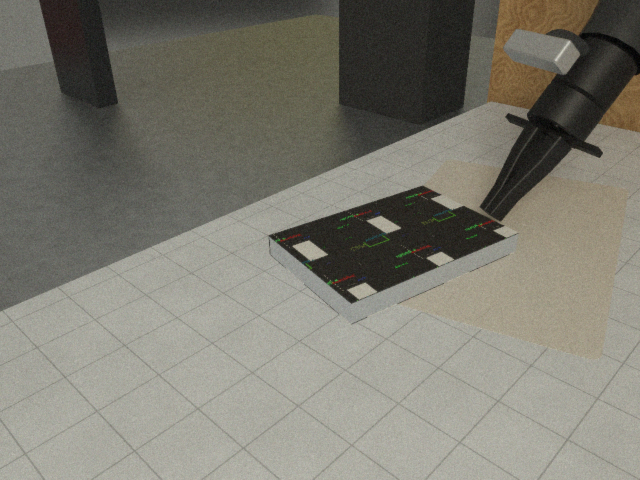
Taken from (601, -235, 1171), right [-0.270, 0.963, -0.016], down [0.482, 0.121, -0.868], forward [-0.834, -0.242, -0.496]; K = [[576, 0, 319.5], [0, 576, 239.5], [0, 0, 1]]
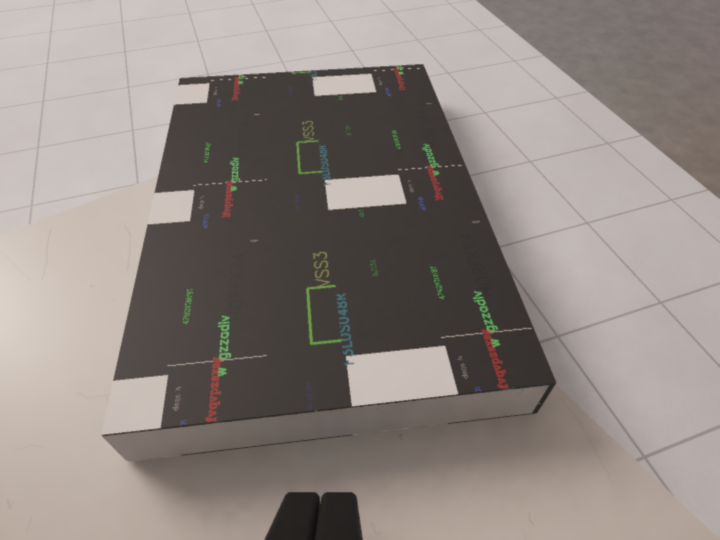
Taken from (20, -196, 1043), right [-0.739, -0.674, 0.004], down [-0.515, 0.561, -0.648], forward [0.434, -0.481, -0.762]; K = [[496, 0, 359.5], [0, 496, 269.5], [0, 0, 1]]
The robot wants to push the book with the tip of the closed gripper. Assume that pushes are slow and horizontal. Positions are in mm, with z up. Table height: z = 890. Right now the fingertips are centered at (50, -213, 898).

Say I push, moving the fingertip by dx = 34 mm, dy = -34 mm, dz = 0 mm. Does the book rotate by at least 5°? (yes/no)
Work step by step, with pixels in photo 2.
The push goes from (320, 530) to (321, 368).
In photo 2, it goes mostly up.
The center of mass is at (317, 207). Projected to the push's height, it's at (317, 212).
The push's line passes through the center of mass.
Pushing up, through the center of mass, slides it with almost no turn.
Answer: no

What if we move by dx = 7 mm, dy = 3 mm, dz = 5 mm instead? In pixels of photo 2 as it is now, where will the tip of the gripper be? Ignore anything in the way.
(292, 513)
